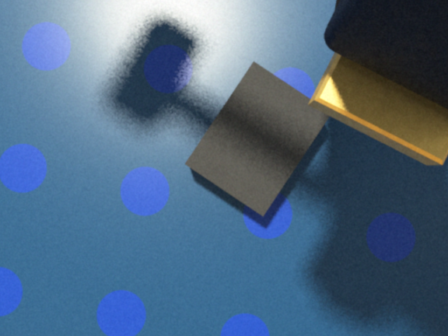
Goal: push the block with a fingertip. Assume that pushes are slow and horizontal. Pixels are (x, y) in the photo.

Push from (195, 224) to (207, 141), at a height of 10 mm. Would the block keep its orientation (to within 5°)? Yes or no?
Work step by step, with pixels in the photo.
In the photo, it goes mostly up.
The center of mass is at (256, 140).
The push's line passes left of the center of mass.
Pushing up, left of the center of mass, turns it clockwise.
Answer: No
